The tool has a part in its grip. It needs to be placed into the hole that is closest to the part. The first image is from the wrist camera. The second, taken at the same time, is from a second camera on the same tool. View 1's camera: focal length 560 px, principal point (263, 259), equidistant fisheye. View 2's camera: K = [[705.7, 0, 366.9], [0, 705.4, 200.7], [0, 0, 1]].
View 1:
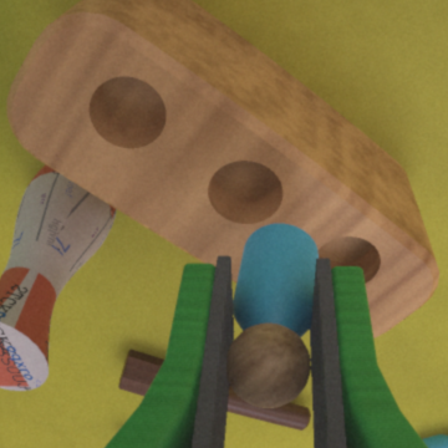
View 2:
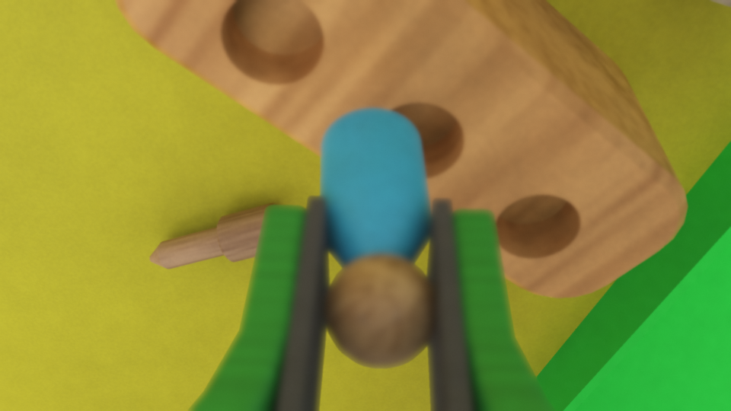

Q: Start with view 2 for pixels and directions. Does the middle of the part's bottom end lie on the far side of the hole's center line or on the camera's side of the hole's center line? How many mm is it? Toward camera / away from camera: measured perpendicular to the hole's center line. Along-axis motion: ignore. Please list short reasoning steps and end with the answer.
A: View 2: leading end at (371, 146), hole at (417, 142)
View 1: leading end at (281, 253), hole at (245, 193)
Let g be the gap along the axis, d the offset away from view 2's camera, and s the offset to the right in view 2
s ≈ -6.1 mm
In view 2 it looks 0.1 mm out along the axis: 0.57 g + 0.82 d + 0.04 s = 0.1
In view 1 it looks 9.2 mm out along the axis: 0.54 g - 0.83 d + 0.11 s = 9.2
Solving: g = 9.1 mm, d = -5.9 mm
Answer: 5.9 mm to the camera's side
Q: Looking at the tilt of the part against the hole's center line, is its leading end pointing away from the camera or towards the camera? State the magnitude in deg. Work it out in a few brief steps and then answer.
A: Leading end at (371, 146)
30 mm back along its center line: (383, 350)
If it were straight, that would be at (363, 336)
The difference has a component of 15.1 px away from the camera
At about 7.05 px/mm, that's 15.1 / 7.05 = 2.1 mm
Its back end leans asin(2.1 / 30) = 4° that way, so its leading end points towards the camera
Answer: 4 deg towards
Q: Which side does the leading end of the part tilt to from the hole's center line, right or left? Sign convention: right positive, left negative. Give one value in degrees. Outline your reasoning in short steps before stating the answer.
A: Leading end at (371, 146)
30 mm back along its center line: (383, 350)
If it were straight, that would be at (363, 336)
The difference has a component of 19.6 px right
At about 10.92 px/mm, that's 19.6 / 10.92 = 1.8 mm
Its back end leans asin(1.8 / 30) = 3° that way, so its leading end points left
Answer: -3
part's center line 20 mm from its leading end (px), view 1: (271, 337)
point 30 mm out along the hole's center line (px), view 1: (233, 319)
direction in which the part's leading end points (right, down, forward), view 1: [0.09, -0.58, 0.81]
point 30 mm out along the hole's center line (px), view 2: (425, 304)
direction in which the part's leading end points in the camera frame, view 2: [-0.04, -0.69, 0.73]
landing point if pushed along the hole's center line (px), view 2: (372, 106)
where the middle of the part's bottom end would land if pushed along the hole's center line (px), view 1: (281, 221)
